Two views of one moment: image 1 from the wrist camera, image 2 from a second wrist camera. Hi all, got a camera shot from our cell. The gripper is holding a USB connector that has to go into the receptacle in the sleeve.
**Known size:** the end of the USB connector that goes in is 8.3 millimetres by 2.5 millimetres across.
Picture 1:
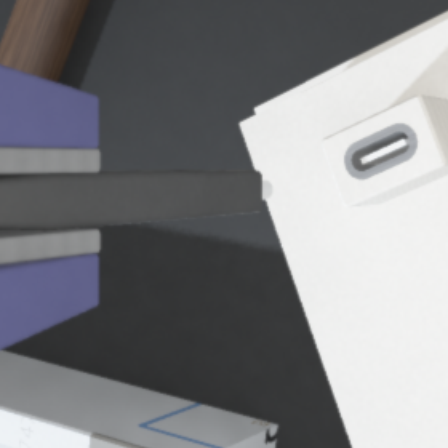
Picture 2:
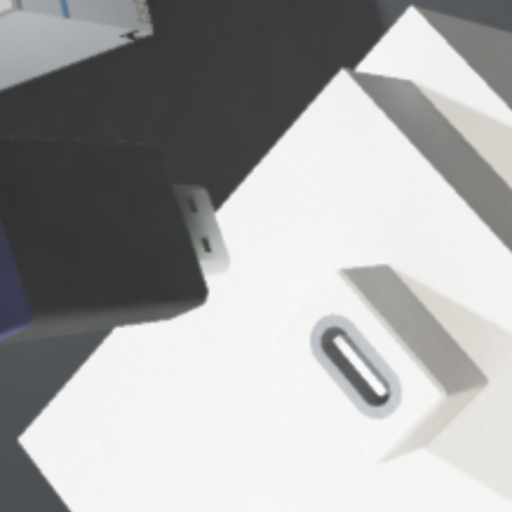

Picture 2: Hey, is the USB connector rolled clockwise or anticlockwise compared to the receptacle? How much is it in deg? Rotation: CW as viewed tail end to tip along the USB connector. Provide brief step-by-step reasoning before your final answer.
Across its tip, its midline runs from [193, 186] to [224, 273]
Matched to the receptacle, that would run from [180, 196] to [237, 263]
So it's rolled about 22° clockwise
Answer: Clockwise, 22°
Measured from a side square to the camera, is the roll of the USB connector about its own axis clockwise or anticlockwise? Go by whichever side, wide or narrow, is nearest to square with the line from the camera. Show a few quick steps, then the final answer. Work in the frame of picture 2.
Across its tip, its midline runs from [193, 186] to [224, 273]
Square to the camera, that would run from [207, 182] to [210, 276]
So it's rolled about 20° anticlockwise
Answer: Anticlockwise
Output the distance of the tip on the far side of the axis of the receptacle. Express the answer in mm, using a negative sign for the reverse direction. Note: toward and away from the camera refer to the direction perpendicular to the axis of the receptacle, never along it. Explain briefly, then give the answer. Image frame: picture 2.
Picture 2: tip at [208, 229], receptacle at [355, 366]
Picture 1: tip at [246, 189], receptacle at [380, 151]
Let g be the gap along the axis, d the offset away from picture 2's camera, and s the offset downward in picture 2
s ≈ -13.6 mm
In picture 2 it looks 9.8 mm out along the axis: 0.47 g + 0.88 d + 0.1 s = 9.8
In picture 1 it looks 5.2 mm across the axis (down is positive): 0.97 d + 0.23 s = 5.2
Solving: g = 7.7 mm, d = 8.6 mm
Answer: 8.6
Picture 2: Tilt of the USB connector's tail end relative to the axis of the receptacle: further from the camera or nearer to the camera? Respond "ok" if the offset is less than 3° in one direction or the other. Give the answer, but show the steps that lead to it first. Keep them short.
If it were straight, the USB connector would be seen about 33° from end-on
It's seen about 33° from end-on
Its tail end leans 33 - 33 = 0°
Answer: ok
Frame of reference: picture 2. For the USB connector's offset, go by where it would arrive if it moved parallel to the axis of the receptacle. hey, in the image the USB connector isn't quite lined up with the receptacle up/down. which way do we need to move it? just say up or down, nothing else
down
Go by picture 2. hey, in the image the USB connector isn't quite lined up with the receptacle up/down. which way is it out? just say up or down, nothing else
up
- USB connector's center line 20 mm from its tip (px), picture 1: [146, 193]
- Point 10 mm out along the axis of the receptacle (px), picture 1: [344, 150]
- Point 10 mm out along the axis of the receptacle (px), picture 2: [300, 379]
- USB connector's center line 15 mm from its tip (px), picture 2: [103, 234]
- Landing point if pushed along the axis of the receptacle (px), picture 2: [255, 227]
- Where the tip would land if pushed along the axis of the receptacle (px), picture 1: [277, 187]
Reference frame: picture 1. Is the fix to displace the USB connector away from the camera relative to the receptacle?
No
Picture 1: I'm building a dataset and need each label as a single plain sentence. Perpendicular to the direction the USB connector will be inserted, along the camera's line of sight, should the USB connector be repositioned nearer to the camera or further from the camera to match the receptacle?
It should be repositioned nearer to the camera.
